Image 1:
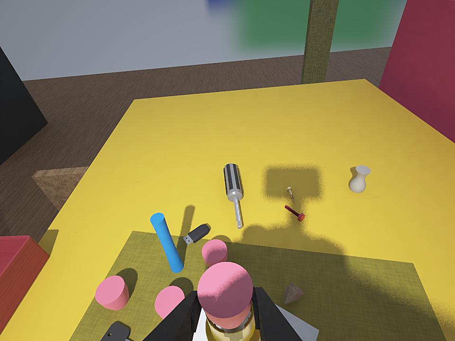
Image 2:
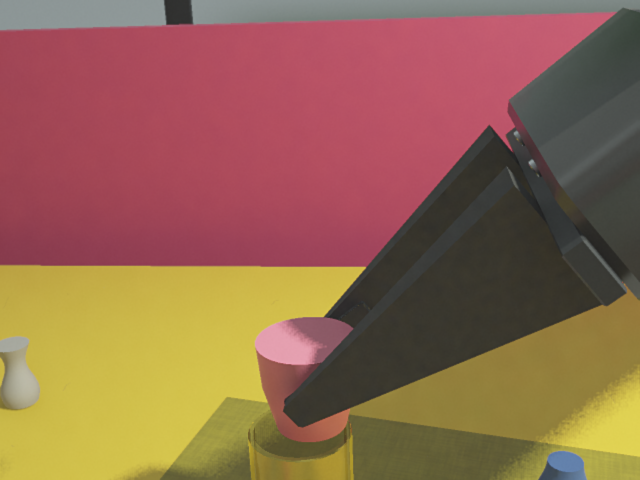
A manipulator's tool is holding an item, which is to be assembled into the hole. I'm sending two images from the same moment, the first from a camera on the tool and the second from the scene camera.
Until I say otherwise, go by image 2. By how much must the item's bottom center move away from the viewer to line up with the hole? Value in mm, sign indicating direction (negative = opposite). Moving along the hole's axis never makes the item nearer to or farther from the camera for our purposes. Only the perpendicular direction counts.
0.7

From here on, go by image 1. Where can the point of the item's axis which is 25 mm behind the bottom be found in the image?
(225,291)

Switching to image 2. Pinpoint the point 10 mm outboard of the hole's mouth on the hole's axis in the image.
(298,403)

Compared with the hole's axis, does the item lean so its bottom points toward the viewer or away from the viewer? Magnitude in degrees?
0°

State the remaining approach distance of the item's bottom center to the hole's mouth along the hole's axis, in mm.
3.3 mm

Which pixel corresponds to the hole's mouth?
(299,429)

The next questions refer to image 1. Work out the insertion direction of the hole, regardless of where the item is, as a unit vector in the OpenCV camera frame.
[0.08, 0.77, 0.64]

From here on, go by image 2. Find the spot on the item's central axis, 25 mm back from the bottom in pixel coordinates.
(307,352)

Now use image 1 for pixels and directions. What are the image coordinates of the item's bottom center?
(229,309)

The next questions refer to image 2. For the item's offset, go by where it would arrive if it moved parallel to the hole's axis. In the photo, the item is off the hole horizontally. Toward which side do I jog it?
The left side

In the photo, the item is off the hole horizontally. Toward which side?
The right side

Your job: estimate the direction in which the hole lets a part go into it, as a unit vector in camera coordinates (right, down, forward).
[0.04, 0.94, 0.34]

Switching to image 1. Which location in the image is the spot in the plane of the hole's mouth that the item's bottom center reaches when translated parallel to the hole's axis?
(229,311)

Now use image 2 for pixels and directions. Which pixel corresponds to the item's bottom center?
(311,421)

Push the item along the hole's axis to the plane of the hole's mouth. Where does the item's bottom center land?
(312,430)

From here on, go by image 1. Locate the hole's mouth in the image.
(229,304)

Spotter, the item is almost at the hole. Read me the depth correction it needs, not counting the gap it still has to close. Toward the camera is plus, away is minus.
-4.0 mm

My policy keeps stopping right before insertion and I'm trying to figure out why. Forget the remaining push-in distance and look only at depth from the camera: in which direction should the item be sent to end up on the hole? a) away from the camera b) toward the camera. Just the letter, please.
a
